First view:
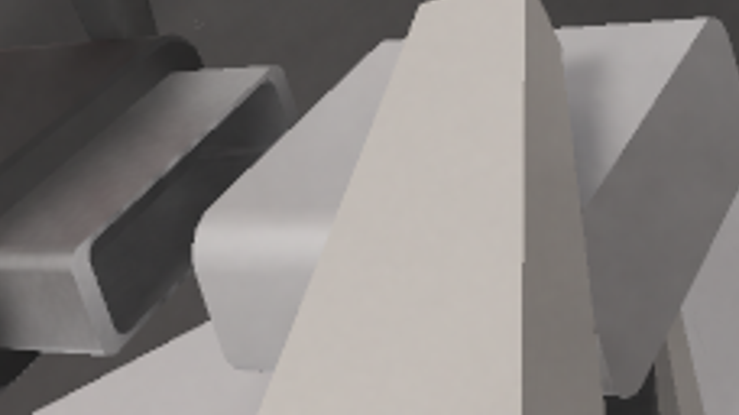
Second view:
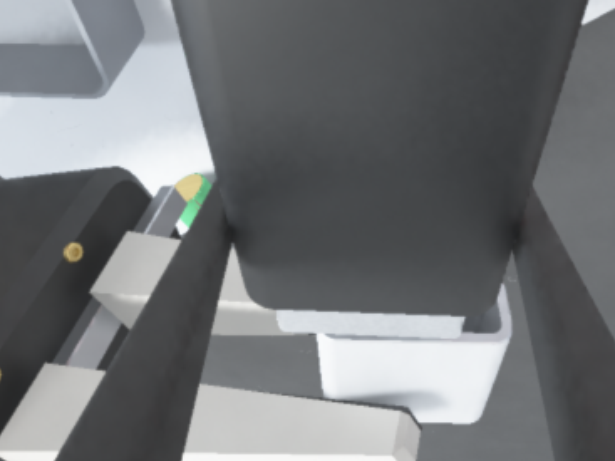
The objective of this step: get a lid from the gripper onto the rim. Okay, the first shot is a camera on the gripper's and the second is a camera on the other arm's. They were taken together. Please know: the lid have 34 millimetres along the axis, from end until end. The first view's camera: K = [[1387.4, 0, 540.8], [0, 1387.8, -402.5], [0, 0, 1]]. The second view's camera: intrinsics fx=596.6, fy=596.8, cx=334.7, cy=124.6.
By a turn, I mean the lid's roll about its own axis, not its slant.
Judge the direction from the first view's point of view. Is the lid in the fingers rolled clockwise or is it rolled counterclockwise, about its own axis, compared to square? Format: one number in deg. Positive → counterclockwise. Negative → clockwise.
-13
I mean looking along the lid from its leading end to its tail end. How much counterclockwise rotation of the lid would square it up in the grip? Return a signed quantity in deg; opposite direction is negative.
-13
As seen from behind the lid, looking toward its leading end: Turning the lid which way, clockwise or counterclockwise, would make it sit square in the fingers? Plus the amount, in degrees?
Counterclockwise, 13°
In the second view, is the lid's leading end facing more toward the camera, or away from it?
Toward
